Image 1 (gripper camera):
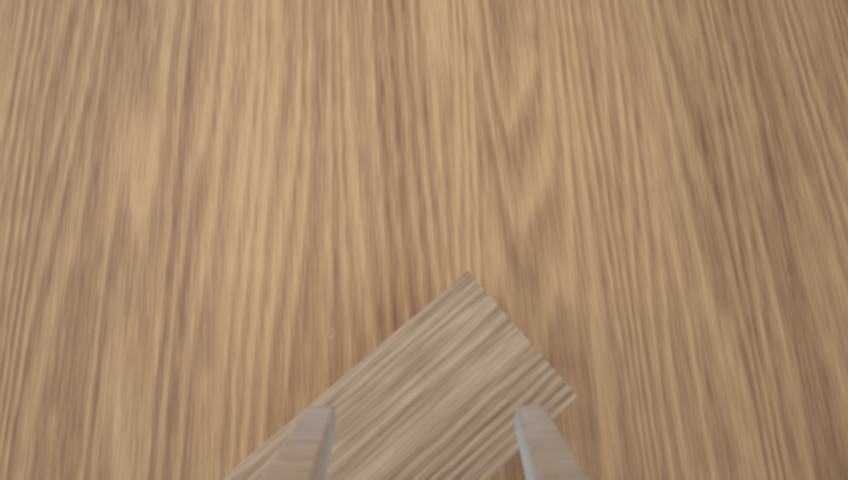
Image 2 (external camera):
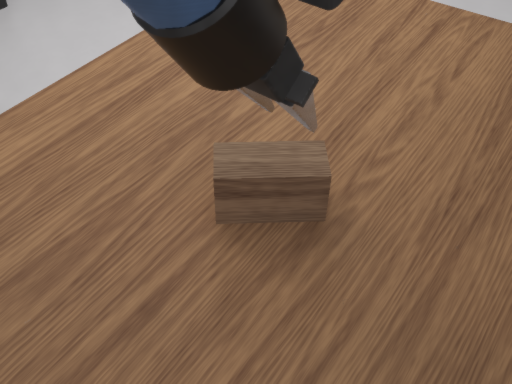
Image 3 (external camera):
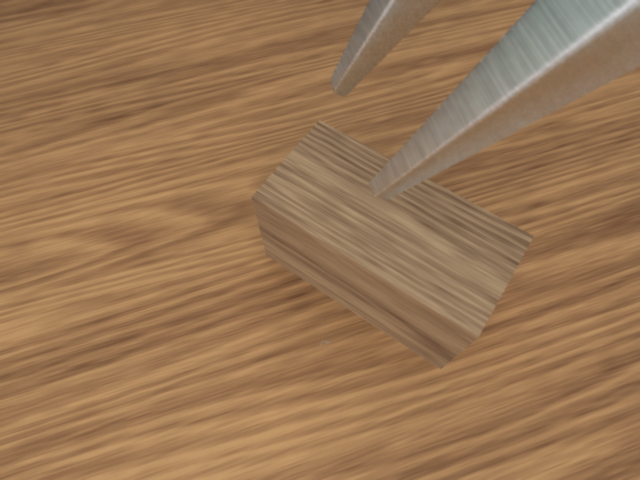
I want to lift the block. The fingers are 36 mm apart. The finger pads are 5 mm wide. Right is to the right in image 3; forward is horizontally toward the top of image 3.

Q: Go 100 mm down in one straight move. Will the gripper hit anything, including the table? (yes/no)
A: yes
